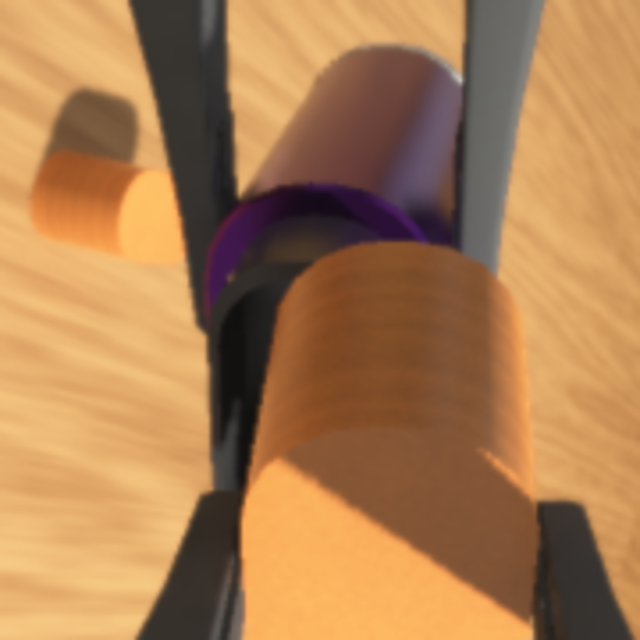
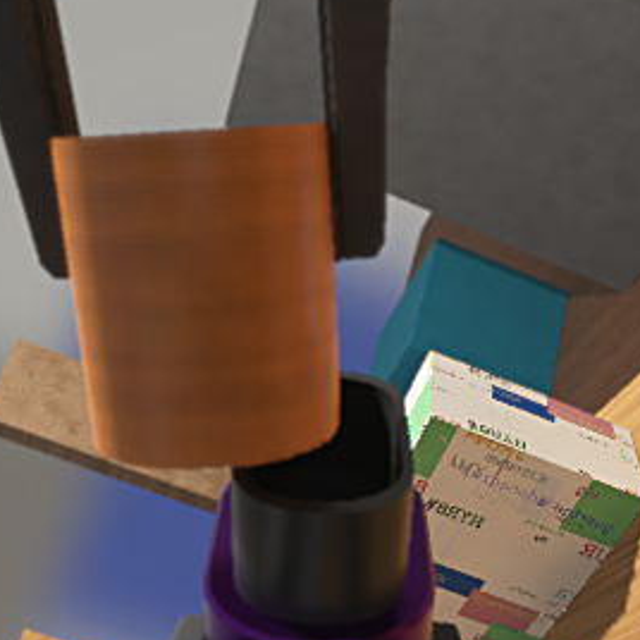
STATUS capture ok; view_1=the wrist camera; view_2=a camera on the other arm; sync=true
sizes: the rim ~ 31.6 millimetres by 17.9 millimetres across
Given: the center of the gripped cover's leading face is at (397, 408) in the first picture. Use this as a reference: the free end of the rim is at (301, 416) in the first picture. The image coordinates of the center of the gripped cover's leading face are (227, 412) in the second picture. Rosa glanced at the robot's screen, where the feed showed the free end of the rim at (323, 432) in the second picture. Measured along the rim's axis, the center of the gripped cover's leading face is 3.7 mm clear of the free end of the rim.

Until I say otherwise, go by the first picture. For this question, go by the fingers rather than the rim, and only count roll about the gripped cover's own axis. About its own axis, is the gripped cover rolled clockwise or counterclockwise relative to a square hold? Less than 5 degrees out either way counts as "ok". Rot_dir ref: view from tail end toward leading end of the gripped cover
ok

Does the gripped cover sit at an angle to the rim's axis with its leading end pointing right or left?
left

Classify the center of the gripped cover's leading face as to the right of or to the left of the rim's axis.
right

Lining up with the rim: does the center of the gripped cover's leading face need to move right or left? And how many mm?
left, 8.4 mm

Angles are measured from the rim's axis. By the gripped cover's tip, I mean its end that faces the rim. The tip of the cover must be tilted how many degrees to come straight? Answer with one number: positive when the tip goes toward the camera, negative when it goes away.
-10°

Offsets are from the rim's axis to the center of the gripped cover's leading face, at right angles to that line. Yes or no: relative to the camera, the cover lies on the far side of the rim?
No

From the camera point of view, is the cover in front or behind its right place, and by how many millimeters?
In front, 5.7 mm

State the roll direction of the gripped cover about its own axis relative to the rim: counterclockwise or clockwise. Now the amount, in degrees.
clockwise, 1 degree

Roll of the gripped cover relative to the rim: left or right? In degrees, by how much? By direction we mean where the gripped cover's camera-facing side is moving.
right, 1 degree
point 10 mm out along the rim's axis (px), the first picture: (282, 466)
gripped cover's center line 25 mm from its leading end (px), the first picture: (388, 603)
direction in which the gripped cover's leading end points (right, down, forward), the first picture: [0.03, -0.58, 0.82]
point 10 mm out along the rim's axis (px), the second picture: (326, 341)
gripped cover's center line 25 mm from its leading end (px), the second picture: (203, 140)
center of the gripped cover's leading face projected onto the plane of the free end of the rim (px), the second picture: (228, 444)
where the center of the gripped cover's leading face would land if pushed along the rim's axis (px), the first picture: (402, 391)
